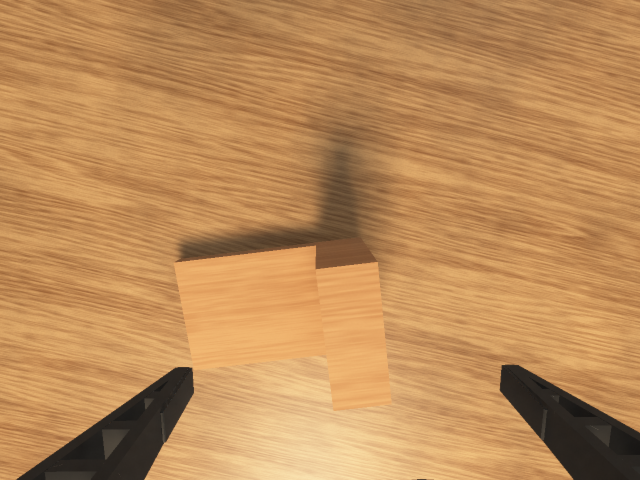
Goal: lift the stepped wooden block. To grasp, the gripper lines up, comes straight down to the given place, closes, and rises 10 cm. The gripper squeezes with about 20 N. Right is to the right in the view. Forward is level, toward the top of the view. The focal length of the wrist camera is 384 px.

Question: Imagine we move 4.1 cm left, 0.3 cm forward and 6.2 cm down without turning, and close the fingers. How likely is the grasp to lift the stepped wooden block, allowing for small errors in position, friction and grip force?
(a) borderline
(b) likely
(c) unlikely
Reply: c

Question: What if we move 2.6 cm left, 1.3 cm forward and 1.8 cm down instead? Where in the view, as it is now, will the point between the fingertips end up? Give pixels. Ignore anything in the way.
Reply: [271, 320]

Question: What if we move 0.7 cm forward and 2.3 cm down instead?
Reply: [342, 330]

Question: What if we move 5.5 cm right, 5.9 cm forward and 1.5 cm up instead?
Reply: [564, 198]

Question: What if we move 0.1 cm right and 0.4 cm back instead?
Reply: [350, 389]

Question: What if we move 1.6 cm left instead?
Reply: [297, 378]

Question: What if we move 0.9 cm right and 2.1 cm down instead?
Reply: [366, 350]

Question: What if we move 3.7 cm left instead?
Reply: [233, 379]
